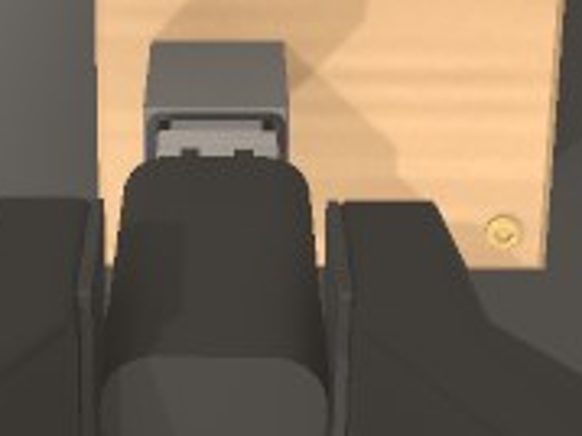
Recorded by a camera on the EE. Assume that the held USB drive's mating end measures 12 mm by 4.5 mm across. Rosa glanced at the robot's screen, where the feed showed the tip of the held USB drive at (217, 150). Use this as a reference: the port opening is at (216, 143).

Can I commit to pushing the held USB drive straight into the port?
Yes. It's lined up and straight, so guide it straight in.

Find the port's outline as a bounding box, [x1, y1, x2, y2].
[155, 120, 277, 165]

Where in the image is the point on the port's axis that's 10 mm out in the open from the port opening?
(215, 183)

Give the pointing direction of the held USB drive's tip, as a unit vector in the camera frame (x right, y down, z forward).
[0.01, -0.33, 0.94]

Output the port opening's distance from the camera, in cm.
18.6 cm

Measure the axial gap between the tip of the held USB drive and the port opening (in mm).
2.0 mm

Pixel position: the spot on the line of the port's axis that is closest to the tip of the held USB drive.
(216, 150)

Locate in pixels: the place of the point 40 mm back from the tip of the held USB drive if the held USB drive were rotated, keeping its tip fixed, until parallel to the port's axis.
(215, 346)

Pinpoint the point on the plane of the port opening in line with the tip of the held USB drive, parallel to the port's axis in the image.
(217, 142)

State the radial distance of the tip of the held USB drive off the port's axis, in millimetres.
0.1 mm
